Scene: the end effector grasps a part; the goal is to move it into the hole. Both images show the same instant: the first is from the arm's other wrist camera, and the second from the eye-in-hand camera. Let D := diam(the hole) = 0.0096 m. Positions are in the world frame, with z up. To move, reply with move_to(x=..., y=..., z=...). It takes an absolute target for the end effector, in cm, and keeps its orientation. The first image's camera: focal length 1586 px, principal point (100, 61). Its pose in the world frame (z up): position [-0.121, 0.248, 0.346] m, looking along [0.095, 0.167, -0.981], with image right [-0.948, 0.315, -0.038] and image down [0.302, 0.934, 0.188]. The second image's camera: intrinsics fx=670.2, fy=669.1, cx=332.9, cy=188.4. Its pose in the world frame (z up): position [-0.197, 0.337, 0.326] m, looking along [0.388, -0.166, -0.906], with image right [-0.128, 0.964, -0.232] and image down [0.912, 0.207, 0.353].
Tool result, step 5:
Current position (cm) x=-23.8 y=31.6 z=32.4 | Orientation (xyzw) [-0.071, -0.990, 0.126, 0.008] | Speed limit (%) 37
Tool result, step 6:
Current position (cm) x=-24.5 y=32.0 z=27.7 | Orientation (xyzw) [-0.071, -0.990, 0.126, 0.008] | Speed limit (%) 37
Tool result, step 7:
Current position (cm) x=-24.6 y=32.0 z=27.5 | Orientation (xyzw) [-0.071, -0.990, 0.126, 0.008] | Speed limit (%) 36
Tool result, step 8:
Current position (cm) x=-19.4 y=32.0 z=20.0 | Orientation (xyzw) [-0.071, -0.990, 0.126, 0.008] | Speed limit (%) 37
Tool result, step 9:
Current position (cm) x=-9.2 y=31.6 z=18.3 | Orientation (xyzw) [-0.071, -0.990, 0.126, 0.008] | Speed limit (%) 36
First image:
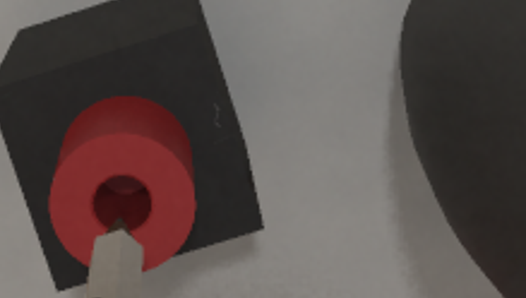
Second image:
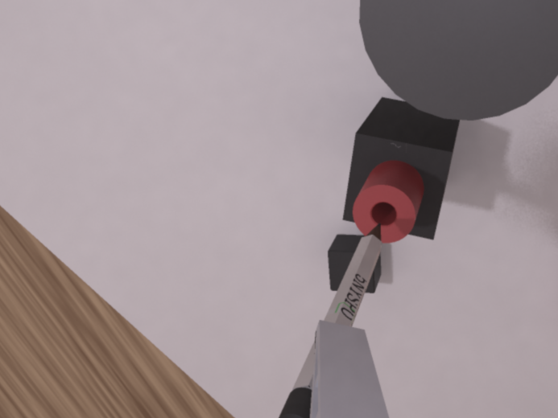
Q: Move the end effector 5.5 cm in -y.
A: move_to(x=-9.2, y=26.1, z=18.3)
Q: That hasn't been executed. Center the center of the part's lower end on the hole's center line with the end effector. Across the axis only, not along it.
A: move_to(x=-9.2, y=31.6, z=18.3)
